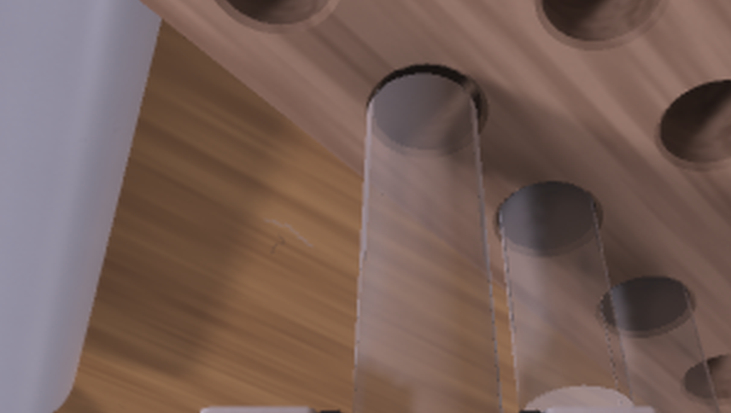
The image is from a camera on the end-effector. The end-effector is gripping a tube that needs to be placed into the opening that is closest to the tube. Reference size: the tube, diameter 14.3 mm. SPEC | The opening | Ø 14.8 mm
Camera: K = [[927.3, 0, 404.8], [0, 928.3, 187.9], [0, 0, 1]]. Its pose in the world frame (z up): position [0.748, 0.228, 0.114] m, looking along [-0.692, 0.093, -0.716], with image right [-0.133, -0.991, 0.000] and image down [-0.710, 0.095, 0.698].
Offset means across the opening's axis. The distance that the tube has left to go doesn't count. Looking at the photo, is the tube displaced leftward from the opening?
Yes
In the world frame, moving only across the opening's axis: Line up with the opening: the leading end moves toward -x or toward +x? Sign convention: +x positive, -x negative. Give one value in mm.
-2
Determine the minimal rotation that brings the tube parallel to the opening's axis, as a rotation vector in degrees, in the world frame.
[0, -2, 0]
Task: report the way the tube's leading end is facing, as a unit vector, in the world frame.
[-0.03, 0.00, -1.00]
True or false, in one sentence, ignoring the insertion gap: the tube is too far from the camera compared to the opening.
False, it is not too far from the camera.
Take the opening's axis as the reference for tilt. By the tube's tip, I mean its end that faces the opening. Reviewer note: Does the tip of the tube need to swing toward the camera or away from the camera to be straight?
The tip needs to swing 2° toward the camera.
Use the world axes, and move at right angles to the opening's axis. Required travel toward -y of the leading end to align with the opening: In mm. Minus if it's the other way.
0
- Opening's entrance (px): (427, 113)
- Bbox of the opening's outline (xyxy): [372, 68, 482, 153]
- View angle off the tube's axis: 38°
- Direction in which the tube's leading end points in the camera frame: [0.00, -0.68, 0.73]
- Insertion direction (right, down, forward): [0.00, -0.70, 0.72]
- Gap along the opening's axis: 3 mm
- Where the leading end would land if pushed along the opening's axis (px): (421, 100)
